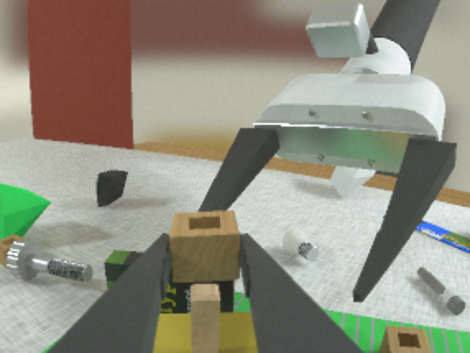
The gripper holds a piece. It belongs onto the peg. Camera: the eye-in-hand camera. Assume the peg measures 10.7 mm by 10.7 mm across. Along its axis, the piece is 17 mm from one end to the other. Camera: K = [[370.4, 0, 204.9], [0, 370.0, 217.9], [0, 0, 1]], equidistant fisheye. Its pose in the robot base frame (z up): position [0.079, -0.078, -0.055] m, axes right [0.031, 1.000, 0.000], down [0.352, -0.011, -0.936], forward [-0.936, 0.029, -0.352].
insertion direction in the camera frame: [0.00, 0.94, 0.35]
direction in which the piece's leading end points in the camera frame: [0.05, 0.93, 0.35]
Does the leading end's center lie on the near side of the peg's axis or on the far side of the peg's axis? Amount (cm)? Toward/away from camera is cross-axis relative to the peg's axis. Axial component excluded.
0.1 cm to the near side
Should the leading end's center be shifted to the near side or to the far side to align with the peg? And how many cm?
0.1 cm to the far side
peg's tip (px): [204, 288]
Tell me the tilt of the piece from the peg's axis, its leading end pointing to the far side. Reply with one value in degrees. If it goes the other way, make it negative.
0
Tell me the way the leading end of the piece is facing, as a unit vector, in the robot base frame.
[0.00, 0.05, -1.00]
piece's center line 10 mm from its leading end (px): [205, 241]
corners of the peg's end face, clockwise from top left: [195, 284], [213, 283], [214, 293], [195, 293]
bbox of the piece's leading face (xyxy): [173, 251, 240, 283]
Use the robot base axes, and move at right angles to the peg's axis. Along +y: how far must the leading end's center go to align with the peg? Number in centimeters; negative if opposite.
-0.1
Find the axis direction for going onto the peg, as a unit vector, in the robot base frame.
[0.00, 0.00, -1.00]
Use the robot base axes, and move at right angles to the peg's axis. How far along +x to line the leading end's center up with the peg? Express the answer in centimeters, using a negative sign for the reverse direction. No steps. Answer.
-0.1
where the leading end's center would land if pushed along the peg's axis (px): [206, 289]
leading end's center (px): [206, 266]
